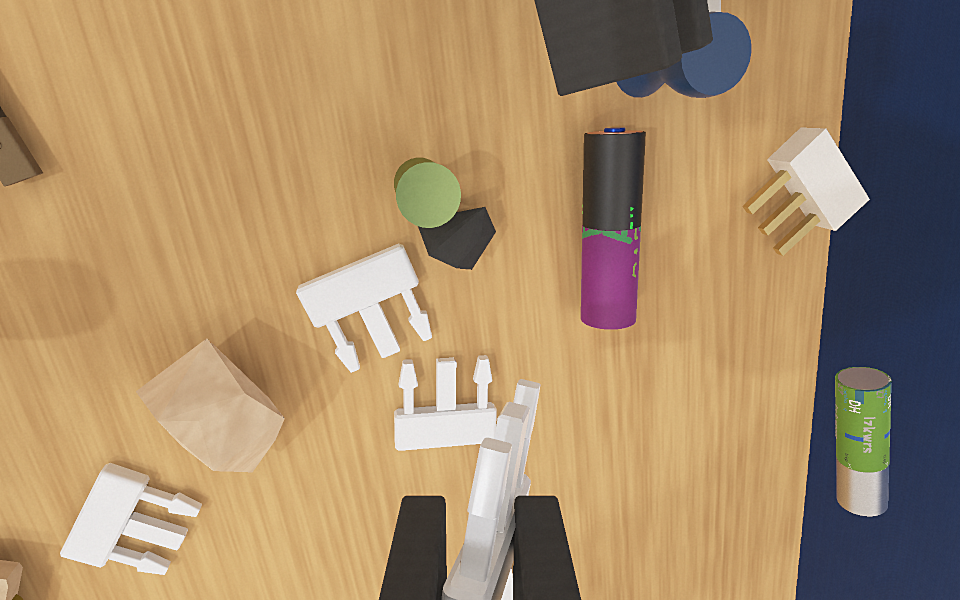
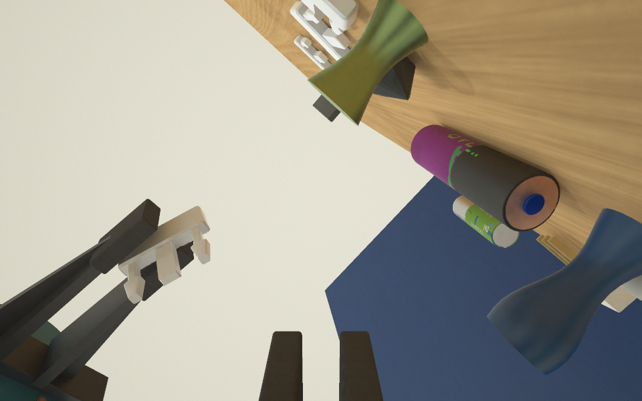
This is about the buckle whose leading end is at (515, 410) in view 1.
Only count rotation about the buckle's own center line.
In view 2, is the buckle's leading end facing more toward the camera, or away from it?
Toward
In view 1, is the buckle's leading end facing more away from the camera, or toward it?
Toward
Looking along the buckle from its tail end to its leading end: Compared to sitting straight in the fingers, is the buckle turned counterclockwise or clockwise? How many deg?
Counterclockwise, 14 degrees
